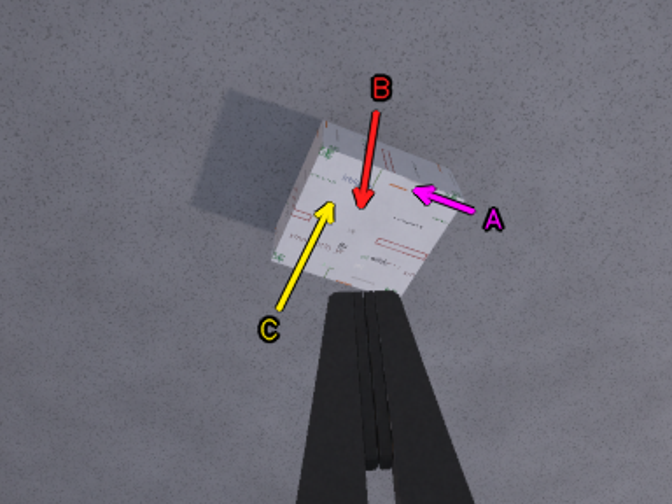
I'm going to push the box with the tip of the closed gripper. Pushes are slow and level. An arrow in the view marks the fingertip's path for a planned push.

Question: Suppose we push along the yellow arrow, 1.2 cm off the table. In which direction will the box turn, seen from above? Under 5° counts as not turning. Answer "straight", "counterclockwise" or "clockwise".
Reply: clockwise
